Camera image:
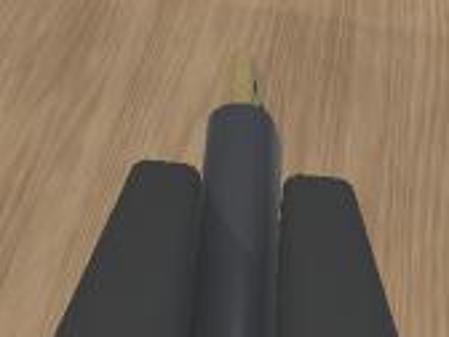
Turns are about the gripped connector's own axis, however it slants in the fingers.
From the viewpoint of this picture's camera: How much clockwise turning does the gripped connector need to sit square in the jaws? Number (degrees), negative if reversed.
+15

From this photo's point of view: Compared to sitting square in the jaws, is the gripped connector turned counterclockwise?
Yes
